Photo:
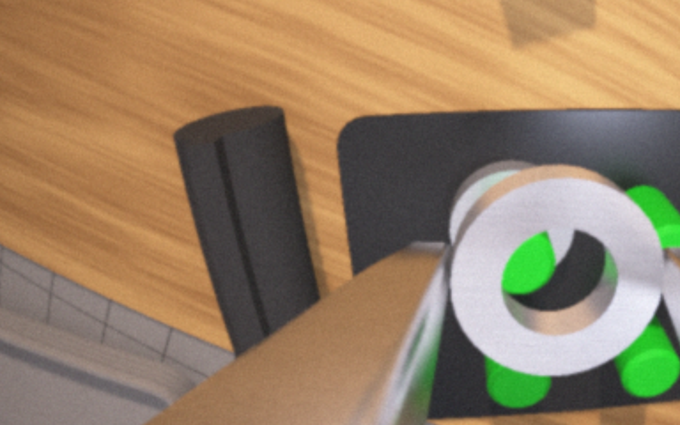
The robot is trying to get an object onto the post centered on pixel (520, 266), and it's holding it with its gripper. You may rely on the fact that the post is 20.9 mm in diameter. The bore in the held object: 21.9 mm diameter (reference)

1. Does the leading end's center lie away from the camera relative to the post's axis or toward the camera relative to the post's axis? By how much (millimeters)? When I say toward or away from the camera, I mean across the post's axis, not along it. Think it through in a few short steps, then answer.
Leading end at (552, 263), post at (520, 266)
Gap along the axis ≈ 44.9 mm
Pushed straight on, it lands at (526, 182)
Its miss has a component of 79.3 px toward the camera
Scale that way ≈ 3.27 px/mm
Offset = 79.3 / 3.27 = 24.3 mm
Answer: 24.3 mm toward

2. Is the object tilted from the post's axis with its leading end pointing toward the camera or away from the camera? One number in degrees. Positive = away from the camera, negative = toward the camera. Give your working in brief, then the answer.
If it were straight, the object would be seen about 30° from end-on
It's seen about 24° from end-on
Its rear end leans 30 - 24 = 6° toward the camera, so its leading end points away from the camera
Answer: 6
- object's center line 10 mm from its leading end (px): (560, 284)
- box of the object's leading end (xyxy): [451, 165, 648, 348]
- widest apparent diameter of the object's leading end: 199 px
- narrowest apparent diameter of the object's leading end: 181 px
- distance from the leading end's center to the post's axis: 25.3 mm
